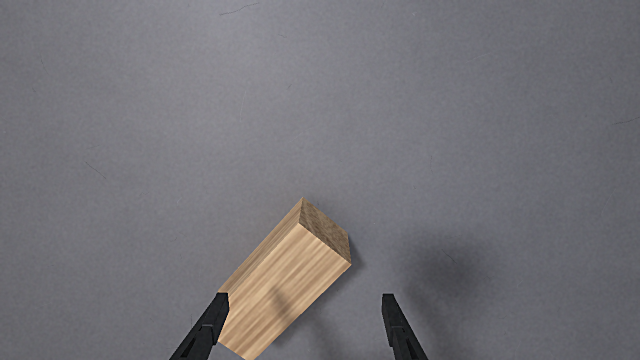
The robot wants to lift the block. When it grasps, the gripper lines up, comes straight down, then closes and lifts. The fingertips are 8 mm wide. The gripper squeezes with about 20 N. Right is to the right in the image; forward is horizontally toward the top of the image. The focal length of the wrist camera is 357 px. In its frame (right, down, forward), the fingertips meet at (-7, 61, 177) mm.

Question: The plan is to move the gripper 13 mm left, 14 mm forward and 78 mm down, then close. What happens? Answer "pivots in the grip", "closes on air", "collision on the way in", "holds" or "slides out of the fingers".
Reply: slides out of the fingers
